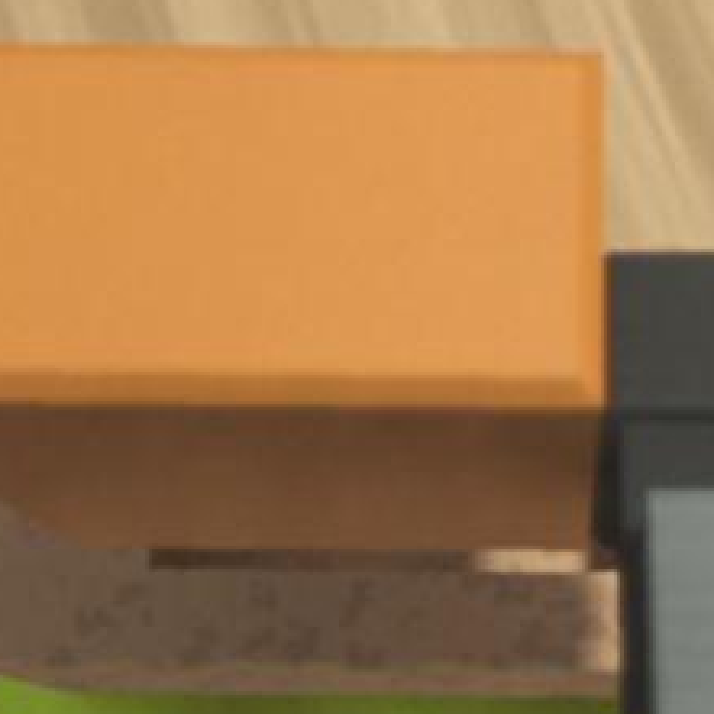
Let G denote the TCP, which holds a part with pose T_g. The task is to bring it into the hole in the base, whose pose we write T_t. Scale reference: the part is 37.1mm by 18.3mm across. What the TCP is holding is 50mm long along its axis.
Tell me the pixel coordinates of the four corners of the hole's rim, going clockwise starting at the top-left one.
(166, 322), (627, 328), (626, 572), (147, 568)

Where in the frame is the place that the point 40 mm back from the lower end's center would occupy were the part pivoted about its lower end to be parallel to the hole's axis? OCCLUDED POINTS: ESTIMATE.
(251, 271)

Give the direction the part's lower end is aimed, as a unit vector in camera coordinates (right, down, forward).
[-0.02, 0.27, 0.96]

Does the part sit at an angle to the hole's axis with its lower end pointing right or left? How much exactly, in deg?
0°

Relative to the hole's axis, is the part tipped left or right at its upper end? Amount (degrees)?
0°

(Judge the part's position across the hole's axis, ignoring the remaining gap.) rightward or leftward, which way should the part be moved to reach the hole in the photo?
rightward

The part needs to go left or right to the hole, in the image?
Right

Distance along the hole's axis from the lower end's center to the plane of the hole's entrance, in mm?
Hard to tell from nearly end-on: about 6 to 21 mm. A look from the side would settle it.

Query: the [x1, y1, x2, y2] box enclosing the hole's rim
[147, 322, 627, 572]

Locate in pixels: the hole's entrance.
(392, 445)

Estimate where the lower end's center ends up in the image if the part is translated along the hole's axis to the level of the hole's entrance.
(365, 472)

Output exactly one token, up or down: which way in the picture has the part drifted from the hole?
down

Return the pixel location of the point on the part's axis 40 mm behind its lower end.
(252, 272)

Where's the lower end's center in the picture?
(342, 431)

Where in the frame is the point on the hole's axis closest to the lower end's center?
(372, 401)

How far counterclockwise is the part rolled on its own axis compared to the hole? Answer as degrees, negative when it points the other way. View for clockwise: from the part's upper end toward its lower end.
0
